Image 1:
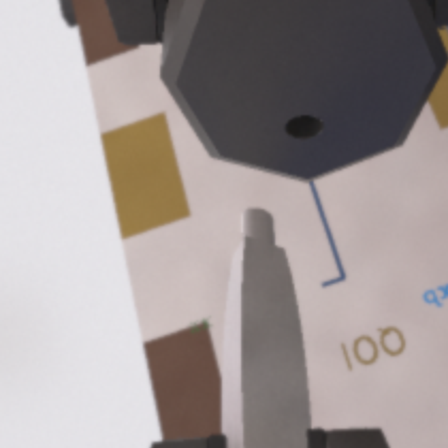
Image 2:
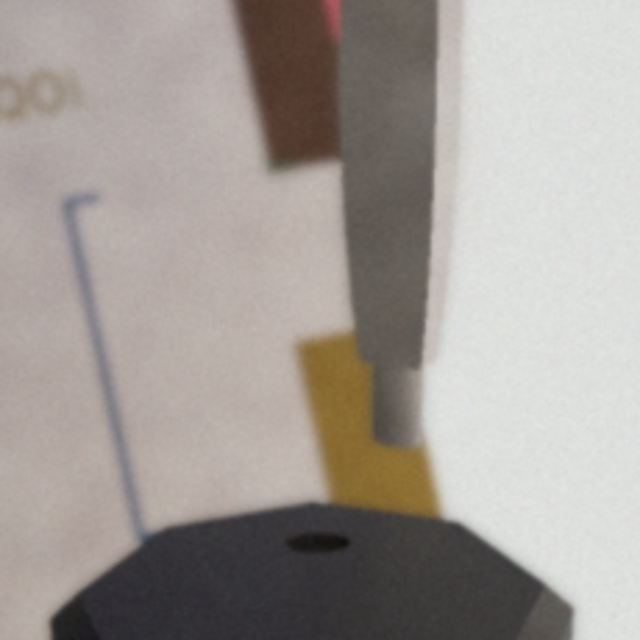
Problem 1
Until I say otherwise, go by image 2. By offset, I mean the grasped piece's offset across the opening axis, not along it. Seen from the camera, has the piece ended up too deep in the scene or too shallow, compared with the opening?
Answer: Too deep
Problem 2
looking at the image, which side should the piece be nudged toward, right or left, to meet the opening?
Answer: left
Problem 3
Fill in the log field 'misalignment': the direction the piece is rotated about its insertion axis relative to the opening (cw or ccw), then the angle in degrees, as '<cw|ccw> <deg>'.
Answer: cw 28
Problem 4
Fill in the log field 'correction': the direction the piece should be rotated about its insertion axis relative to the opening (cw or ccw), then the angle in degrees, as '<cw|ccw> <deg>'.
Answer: ccw 28
